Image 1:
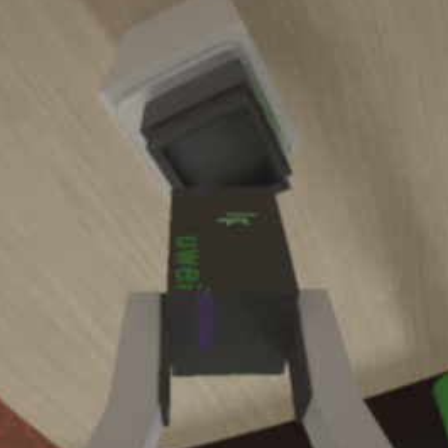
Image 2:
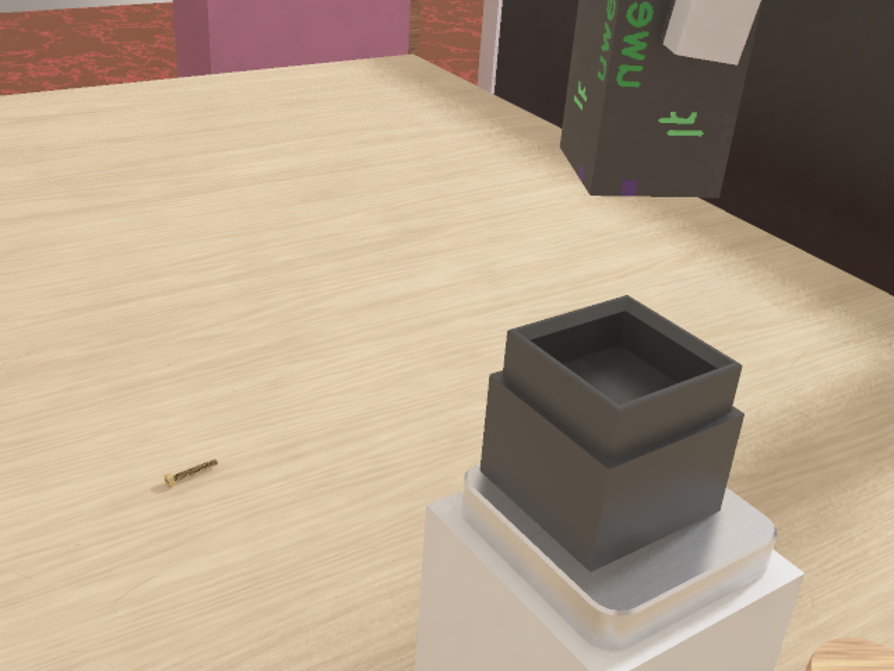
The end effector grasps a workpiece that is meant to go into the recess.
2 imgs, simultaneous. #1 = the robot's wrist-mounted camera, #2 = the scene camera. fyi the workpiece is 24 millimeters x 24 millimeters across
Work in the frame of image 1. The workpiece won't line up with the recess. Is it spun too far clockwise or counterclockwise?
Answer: It's spun 27° too far clockwise.

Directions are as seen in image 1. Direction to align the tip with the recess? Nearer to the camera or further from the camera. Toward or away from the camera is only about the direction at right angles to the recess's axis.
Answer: Further

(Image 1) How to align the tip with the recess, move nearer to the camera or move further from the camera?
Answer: Further

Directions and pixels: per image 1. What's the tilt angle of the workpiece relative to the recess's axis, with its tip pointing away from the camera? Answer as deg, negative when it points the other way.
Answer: 0

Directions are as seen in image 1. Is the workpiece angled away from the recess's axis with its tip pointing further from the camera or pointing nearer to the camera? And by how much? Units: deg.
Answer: 0°

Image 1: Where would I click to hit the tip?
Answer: [221, 228]

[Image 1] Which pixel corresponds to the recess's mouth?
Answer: [221, 168]

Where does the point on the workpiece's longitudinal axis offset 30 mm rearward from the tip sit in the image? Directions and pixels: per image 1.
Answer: [228, 313]

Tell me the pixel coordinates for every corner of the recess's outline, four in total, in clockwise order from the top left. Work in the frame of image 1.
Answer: [159, 152], [242, 113], [279, 185], [201, 218]

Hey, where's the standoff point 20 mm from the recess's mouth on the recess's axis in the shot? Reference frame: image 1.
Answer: [225, 201]

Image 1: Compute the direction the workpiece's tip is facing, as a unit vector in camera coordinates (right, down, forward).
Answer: [0.00, -0.71, 0.70]

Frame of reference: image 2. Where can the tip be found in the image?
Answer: [635, 171]

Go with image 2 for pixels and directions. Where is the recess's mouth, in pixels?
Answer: [623, 346]

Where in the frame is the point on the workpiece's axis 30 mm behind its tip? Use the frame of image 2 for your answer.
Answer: [664, 8]

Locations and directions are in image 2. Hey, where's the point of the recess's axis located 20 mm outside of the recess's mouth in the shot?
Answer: [638, 260]

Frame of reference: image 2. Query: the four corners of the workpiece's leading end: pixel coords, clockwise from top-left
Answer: [559, 147], [676, 150], [719, 197], [589, 196]

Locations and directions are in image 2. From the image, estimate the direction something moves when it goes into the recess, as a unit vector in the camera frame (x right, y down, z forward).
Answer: [-0.06, 0.86, 0.50]

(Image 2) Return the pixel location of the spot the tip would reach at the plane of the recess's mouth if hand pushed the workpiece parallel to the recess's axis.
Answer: [605, 352]

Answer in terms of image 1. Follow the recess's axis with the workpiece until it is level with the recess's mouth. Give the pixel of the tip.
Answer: [214, 156]

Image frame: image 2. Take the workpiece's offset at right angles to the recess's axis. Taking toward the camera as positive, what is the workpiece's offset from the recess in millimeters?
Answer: 4 mm

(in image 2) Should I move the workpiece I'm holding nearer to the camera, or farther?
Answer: I should move it farther.
